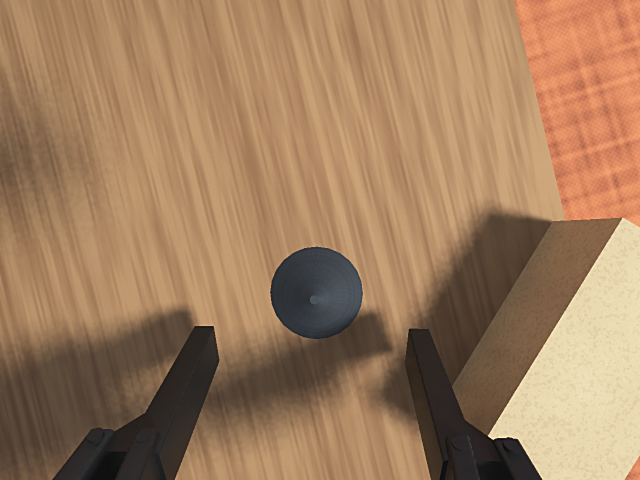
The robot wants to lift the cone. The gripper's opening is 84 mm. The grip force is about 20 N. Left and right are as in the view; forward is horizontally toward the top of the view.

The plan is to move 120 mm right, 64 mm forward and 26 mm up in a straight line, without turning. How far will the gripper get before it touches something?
About 33 mm
